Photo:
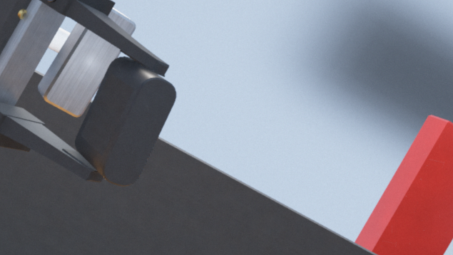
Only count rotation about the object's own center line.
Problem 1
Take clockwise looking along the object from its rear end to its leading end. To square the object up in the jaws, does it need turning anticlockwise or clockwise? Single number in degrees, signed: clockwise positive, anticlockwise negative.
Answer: -5
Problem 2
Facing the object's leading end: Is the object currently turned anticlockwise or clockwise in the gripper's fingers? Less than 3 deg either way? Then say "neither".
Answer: Anticlockwise
